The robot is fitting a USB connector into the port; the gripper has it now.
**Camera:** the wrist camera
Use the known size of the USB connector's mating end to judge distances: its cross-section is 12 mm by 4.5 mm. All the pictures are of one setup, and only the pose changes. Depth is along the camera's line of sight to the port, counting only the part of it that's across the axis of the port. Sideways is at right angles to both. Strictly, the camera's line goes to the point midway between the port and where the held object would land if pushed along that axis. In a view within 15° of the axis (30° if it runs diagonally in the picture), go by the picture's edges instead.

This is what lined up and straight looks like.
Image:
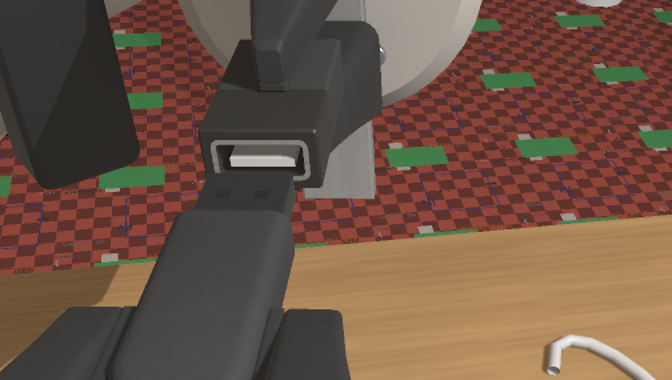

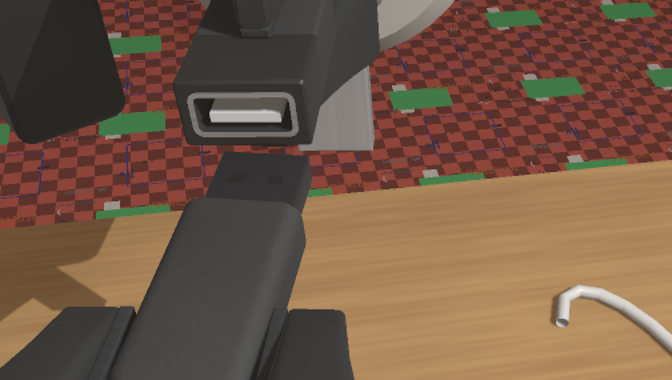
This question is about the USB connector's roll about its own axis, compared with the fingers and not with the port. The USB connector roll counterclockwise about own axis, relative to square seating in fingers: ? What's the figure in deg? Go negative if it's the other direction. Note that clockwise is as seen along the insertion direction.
0.1
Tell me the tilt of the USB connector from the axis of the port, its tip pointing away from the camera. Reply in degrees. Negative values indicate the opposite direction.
-4.8
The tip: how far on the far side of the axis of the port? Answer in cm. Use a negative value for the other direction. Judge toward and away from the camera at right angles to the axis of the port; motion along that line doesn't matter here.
0.61
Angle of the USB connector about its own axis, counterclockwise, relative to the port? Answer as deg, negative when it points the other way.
-0.6
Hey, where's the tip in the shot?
(268, 165)
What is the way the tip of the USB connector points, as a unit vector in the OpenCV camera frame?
[0.12, -0.72, 0.69]
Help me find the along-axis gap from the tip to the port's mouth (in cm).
0.07
